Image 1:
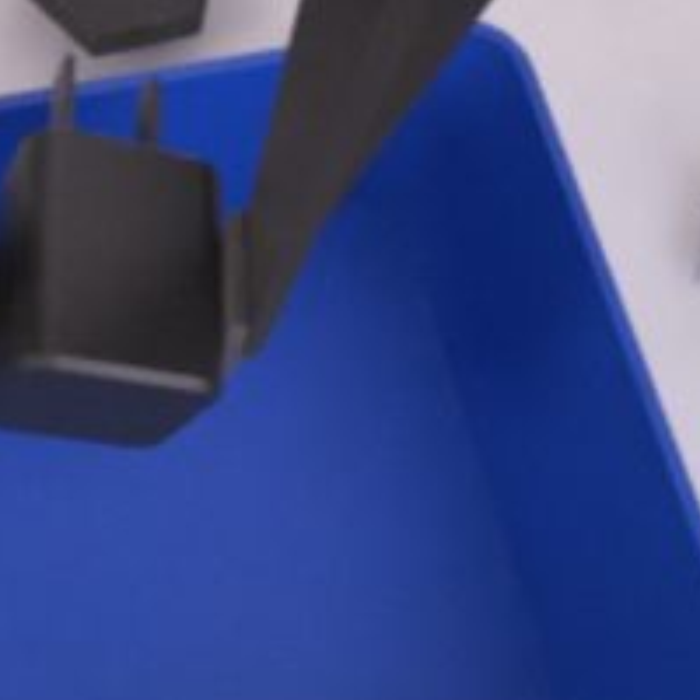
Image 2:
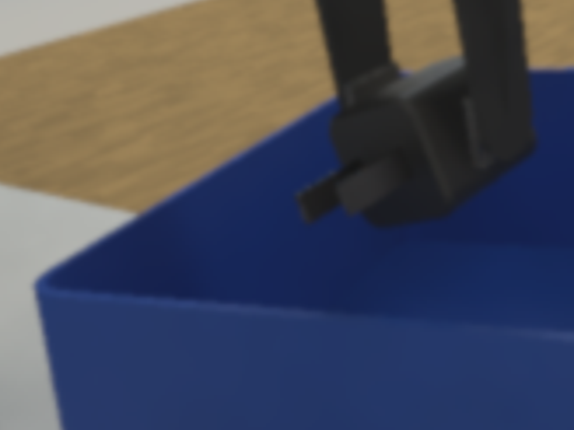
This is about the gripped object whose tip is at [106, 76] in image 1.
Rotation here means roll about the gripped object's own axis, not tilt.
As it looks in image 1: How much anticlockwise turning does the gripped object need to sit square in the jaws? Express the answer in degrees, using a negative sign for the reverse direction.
18
